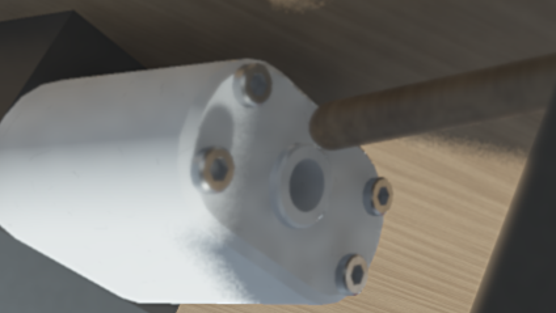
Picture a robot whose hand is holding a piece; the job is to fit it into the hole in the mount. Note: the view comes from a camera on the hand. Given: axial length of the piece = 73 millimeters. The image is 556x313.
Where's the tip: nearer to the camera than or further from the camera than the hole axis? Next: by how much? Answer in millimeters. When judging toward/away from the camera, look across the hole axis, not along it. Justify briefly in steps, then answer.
Tip at (315, 129), hole at (307, 185)
Gap along the axis ≈ 3.9 mm
Pushed straight in, it lands at (291, 131)
Its miss has a component of 15.6 px nearer to the camera
Scale that way ≈ 5.23 px/mm
Offset = 15.6 / 5.23 = 3.0 mm
So: 3.0 mm nearer
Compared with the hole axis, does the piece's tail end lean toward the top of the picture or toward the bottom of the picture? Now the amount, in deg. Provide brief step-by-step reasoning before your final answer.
Tip at (315, 129)
30 mm back along its center line: (515, 88)
If it were straight, that would be at (519, 113)
The difference has a component of 25.0 px toward the top of the picture
At about 8.61 px/mm, that's 25.0 / 8.61 = 2.9 mm
Its tail end leans asin(2.9 / 30) = 6° that way, so its tip points toward the bottom of the picture
So: 6 degrees up
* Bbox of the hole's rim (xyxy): [289, 158, 324, 212]
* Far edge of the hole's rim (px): (324, 183)
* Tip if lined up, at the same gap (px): (330, 183)
